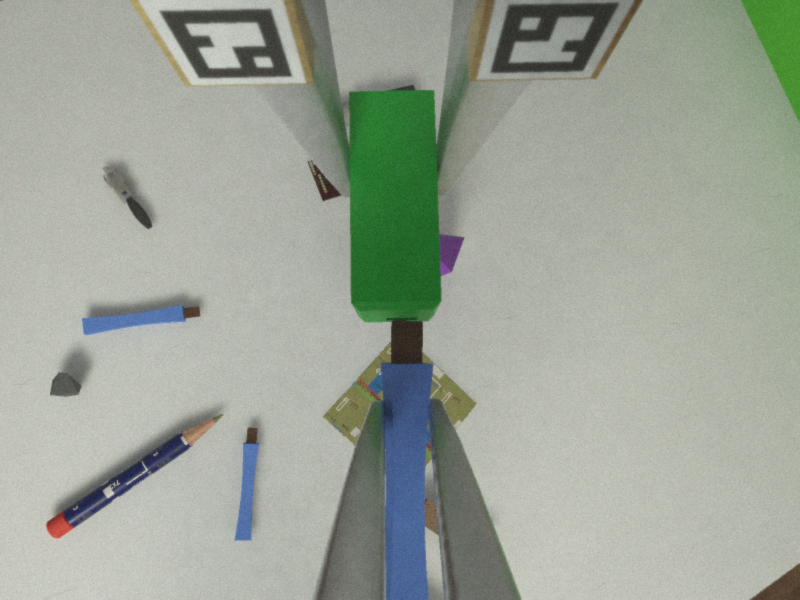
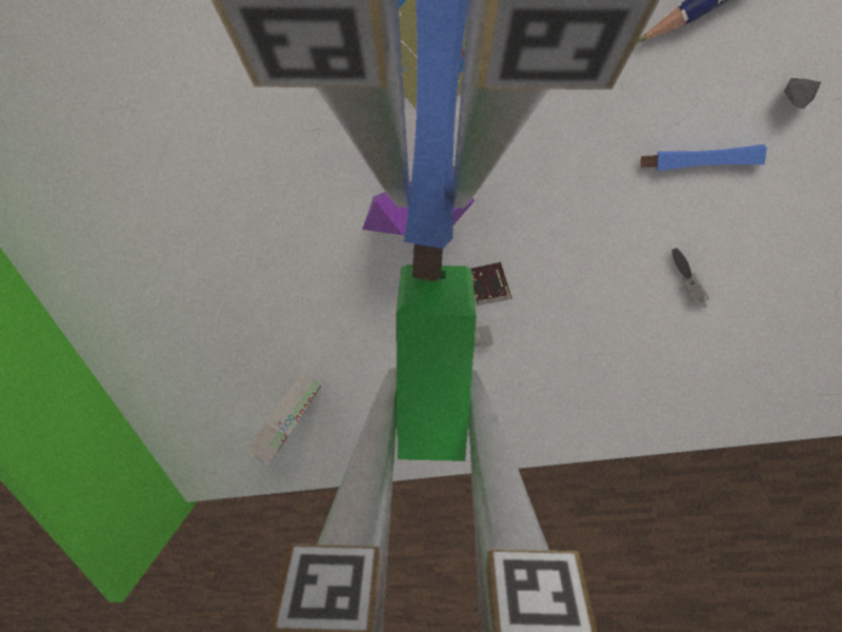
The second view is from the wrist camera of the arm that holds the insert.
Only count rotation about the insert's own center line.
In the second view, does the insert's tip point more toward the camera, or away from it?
away
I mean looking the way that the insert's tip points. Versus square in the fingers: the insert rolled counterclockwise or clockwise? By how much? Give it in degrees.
17.5° clockwise
